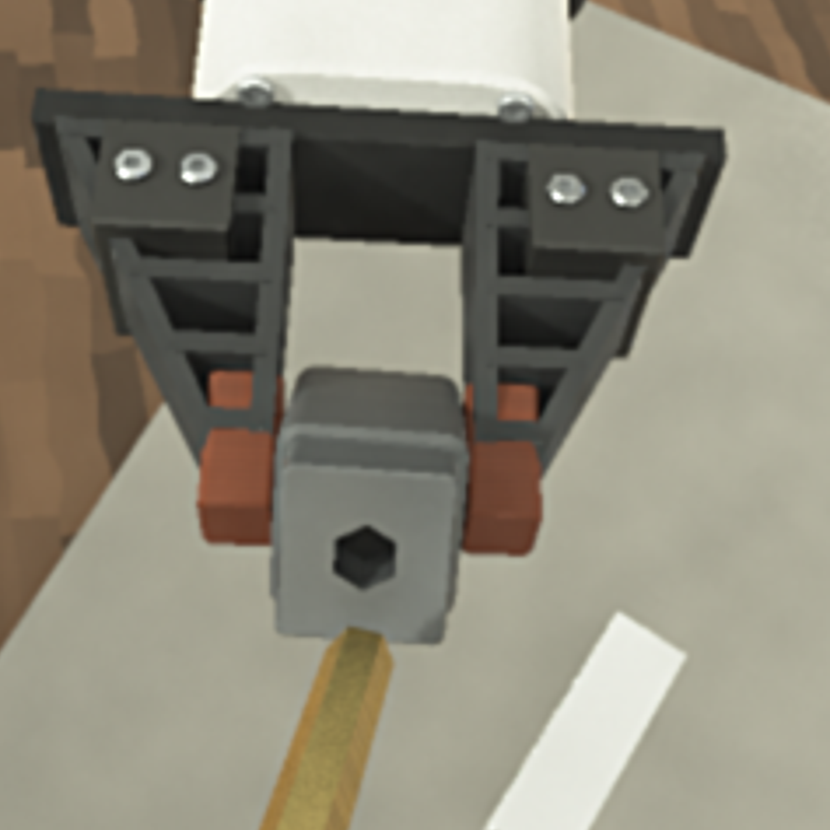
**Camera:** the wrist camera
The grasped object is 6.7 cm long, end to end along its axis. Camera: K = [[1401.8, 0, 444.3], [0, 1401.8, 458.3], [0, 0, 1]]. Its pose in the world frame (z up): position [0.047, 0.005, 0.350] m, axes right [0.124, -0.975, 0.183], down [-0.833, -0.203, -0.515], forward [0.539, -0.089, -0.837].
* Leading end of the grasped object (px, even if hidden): (361, 653)
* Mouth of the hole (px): (365, 557)
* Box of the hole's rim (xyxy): [333, 526, 397, 589]
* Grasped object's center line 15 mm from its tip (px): (334, 734)
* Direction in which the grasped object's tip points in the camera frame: [0.11, -0.38, 0.92]
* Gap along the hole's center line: 8.0 mm
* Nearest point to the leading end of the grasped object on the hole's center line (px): (362, 586)
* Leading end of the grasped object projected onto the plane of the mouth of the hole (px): (363, 621)
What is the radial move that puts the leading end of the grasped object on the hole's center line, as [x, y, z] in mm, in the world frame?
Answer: [4.7, 1.3, 5.5]
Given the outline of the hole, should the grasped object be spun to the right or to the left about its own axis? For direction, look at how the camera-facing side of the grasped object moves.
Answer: Right
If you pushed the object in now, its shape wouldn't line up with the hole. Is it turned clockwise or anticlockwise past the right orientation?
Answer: It's turned anticlockwise past it.
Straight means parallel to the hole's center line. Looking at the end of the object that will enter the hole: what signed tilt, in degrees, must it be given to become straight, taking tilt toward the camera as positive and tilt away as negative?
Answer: -6°
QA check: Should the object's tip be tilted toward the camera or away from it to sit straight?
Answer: The tip should be tilted 6° away from the camera.
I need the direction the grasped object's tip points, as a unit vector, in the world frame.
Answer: [0.82, -0.11, -0.56]
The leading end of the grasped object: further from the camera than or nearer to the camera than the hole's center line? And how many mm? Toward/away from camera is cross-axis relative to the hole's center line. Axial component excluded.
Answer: Further, 7.4 mm
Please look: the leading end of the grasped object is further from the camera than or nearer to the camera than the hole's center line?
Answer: Further
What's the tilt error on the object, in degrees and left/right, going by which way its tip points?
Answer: 7° right
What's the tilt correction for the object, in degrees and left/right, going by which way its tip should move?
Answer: 7° left
